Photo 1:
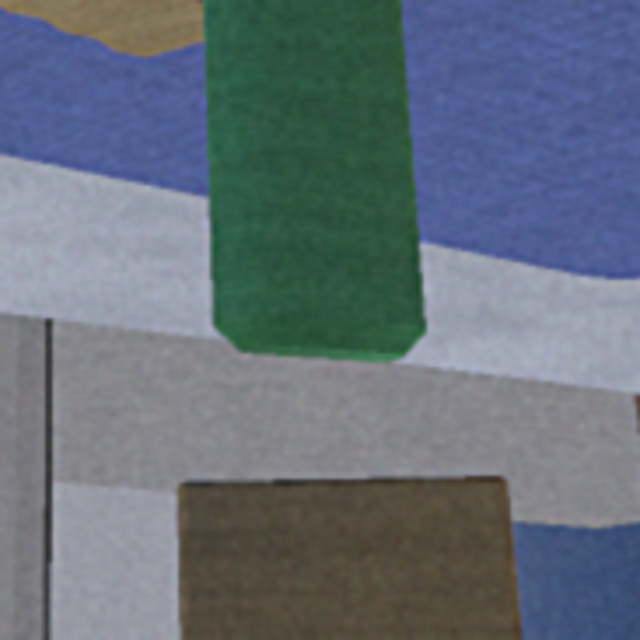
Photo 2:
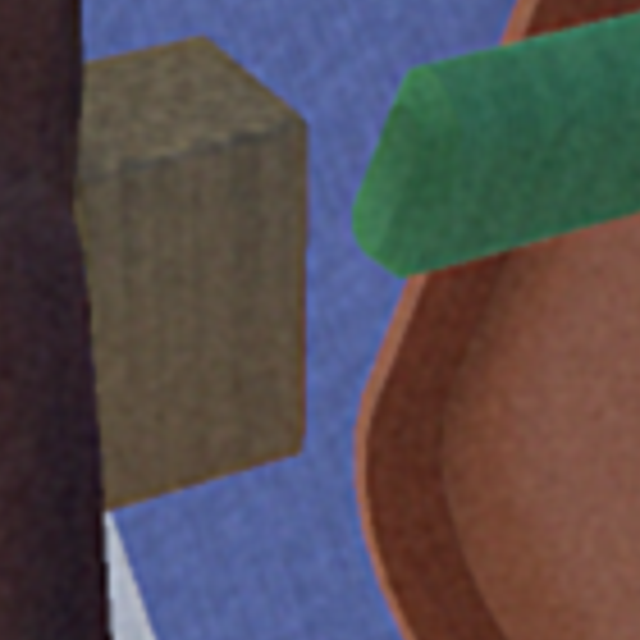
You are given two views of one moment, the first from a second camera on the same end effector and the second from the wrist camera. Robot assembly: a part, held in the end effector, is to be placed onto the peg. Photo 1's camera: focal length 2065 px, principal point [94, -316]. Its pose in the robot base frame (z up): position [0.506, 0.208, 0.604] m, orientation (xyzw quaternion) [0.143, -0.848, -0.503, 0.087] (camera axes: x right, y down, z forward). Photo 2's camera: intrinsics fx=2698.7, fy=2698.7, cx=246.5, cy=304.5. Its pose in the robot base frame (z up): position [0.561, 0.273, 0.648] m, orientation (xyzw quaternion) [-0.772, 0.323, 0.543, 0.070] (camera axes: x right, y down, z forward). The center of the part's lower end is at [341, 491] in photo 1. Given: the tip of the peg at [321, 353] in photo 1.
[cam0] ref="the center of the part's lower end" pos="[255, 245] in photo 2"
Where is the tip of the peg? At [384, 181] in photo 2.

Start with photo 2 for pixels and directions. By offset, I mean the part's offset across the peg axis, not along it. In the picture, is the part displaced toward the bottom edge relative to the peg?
Yes

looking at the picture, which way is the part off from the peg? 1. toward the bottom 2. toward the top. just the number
1

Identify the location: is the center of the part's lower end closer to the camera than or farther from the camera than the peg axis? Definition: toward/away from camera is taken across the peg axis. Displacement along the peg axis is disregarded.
Closer

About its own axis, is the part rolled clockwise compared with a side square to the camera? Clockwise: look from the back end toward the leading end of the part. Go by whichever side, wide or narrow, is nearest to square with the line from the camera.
Yes

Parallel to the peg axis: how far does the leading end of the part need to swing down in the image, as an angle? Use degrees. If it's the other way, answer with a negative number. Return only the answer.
0.0

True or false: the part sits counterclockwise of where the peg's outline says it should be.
True.

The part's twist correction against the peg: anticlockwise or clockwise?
The twist correction is clockwise.
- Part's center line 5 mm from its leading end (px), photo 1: [345, 568]
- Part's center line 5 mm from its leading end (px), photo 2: [178, 265]
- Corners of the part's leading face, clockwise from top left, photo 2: [202, 28], [311, 118], [307, 459], [206, 355]
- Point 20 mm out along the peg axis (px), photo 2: [79, 260]
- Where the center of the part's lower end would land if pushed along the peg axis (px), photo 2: [398, 207]
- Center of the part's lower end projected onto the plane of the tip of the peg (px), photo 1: [333, 348]
